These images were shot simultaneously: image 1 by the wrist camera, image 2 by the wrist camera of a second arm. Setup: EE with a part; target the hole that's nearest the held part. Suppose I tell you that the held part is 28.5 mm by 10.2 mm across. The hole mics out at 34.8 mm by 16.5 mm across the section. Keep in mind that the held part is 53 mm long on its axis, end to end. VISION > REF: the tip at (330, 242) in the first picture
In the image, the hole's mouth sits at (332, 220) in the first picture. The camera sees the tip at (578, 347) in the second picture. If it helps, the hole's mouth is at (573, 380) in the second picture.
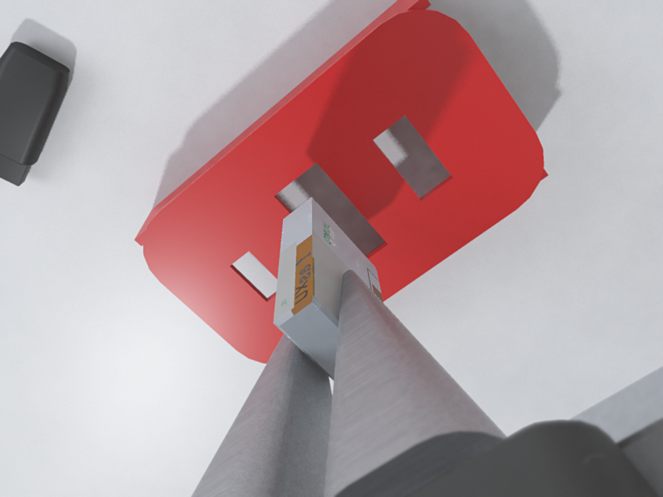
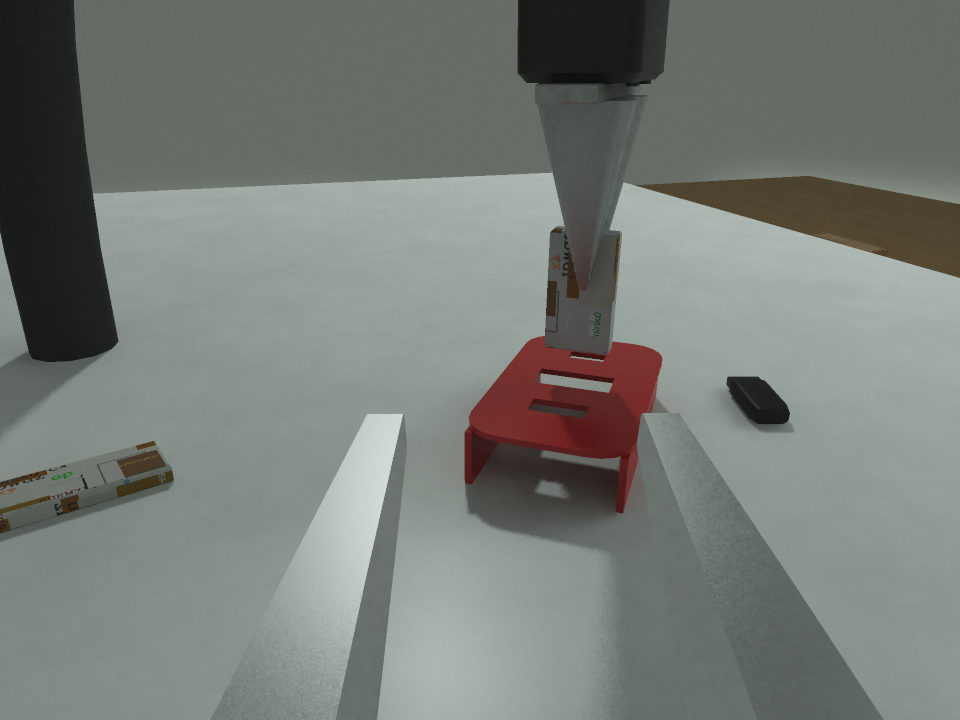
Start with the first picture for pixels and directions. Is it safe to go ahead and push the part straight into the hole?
Yes. It's lined up and straight, so slide it straight in.
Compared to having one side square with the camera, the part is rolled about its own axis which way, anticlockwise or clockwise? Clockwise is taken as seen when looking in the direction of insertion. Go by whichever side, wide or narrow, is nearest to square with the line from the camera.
Anticlockwise
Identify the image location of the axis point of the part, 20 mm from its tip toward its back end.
(333, 277)
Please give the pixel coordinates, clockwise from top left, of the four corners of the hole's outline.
(273, 196), (316, 162), (388, 244), (346, 274)
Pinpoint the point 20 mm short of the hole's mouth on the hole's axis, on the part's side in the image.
(334, 251)
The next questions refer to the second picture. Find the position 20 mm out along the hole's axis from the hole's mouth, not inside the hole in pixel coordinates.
(576, 339)
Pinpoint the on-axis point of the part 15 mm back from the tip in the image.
(580, 316)
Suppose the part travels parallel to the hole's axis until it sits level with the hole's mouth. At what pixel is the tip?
(576, 379)
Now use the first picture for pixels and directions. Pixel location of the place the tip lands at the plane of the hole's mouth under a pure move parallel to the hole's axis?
(329, 219)
